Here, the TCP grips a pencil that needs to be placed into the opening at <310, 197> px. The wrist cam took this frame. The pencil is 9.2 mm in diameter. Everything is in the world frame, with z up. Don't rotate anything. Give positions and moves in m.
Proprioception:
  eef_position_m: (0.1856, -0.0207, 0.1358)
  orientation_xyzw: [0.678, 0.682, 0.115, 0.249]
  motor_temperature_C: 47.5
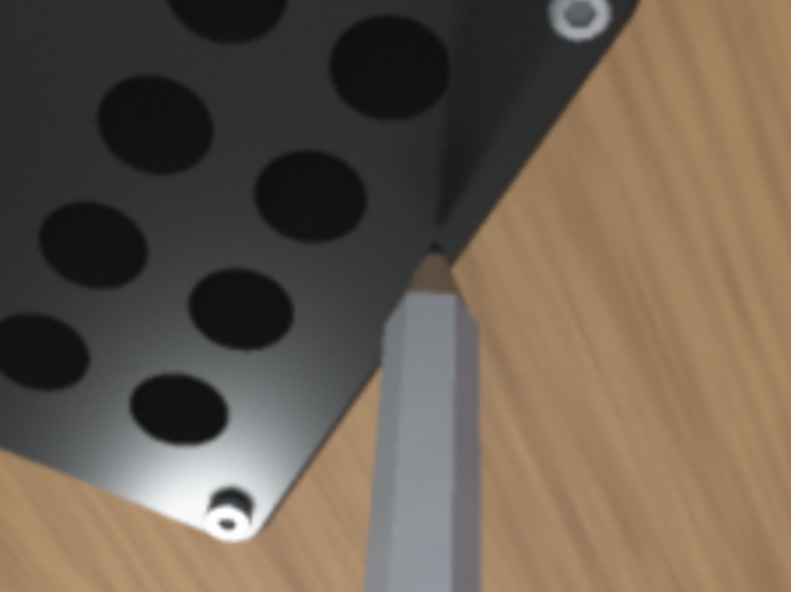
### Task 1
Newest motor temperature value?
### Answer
47.5 C
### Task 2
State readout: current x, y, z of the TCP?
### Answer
(0.1856, -0.0207, 0.1358)
